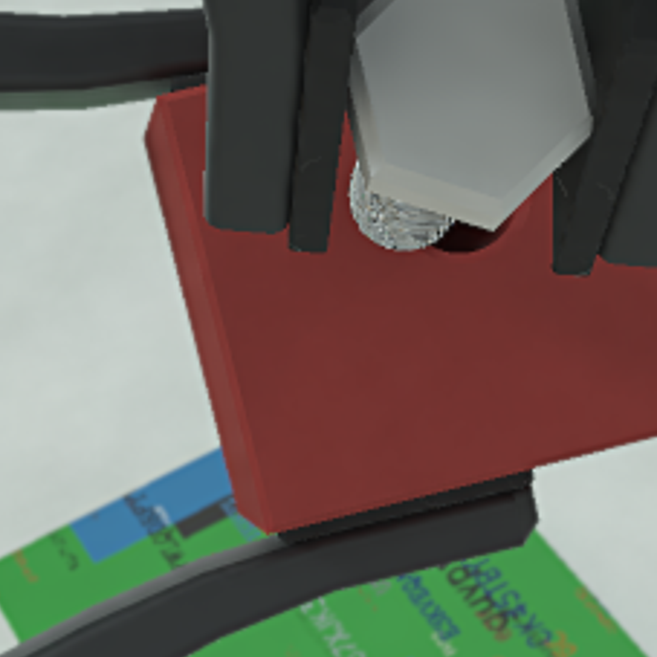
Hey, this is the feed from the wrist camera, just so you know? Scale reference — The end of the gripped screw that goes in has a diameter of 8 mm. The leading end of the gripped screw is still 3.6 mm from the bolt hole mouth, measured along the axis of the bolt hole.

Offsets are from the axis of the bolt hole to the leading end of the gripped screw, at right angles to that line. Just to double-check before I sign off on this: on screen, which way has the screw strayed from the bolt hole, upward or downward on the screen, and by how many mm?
Downward, 1 mm
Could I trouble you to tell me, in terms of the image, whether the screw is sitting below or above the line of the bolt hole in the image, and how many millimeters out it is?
Below, 1 mm
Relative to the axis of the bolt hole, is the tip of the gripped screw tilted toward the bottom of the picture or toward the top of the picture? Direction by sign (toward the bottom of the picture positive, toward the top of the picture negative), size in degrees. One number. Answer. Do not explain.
3
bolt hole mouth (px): (461, 189)
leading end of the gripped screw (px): (402, 195)
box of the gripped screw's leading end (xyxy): [349, 140, 455, 250]
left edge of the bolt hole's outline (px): (400, 188)
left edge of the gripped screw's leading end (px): (349, 195)
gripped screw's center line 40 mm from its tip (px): (459, 99)
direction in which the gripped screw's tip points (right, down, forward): [-0.09, -0.16, 0.98]
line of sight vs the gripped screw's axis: 8°
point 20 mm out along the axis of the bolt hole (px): (513, 164)
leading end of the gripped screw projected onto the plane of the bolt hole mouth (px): (395, 199)
